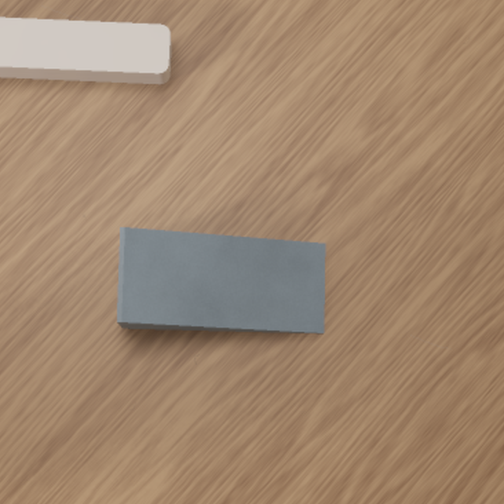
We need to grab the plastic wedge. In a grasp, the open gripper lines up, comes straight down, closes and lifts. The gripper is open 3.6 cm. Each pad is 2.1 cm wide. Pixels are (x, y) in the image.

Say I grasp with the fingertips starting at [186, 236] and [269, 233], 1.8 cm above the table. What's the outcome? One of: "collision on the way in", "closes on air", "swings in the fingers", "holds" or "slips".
collision on the way in
